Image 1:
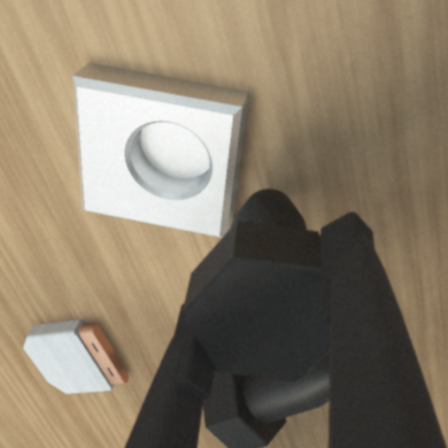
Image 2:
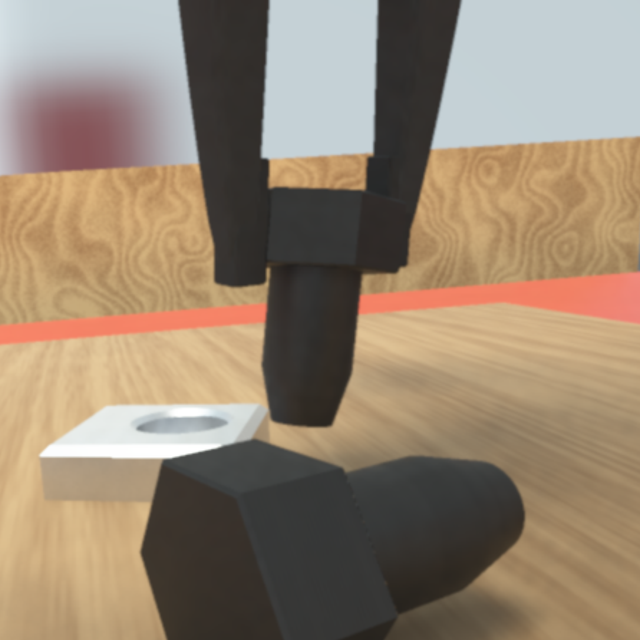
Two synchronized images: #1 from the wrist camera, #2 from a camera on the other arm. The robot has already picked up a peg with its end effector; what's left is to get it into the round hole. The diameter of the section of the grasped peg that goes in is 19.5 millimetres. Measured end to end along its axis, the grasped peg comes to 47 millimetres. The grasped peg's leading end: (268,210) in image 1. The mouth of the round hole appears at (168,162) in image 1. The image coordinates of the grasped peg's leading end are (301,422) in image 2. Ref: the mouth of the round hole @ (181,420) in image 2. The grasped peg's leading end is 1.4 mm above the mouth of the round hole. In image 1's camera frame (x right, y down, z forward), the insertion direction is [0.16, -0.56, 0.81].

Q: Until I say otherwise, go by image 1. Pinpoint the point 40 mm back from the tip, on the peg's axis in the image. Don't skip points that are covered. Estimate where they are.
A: (267,301)
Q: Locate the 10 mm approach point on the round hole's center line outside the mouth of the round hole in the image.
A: (157,181)
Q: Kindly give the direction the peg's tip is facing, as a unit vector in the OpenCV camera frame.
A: [0.04, -0.48, 0.88]
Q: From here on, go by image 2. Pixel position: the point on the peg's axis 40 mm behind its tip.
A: (319,234)
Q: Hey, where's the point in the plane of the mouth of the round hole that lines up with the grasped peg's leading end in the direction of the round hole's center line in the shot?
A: (301,428)
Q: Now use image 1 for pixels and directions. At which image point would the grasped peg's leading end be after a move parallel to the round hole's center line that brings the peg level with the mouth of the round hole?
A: (269,207)
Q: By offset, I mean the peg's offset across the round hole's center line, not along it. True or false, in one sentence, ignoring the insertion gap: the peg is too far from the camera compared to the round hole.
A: True, it is too far from the camera.
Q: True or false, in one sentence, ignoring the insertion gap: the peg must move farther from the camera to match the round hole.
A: False, it must not move farther from the camera.
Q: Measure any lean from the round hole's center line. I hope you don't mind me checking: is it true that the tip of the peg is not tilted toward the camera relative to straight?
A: Yes
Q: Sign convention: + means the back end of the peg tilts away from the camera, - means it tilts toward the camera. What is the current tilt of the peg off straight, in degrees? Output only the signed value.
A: -8.2
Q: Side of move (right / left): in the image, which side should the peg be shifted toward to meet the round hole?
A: Left
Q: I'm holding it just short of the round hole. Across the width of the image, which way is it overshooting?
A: To the right.
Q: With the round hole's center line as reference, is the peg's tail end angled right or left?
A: right
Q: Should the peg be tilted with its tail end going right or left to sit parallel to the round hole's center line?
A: left
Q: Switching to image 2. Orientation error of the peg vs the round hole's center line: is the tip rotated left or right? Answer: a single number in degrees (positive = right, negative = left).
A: -7.5
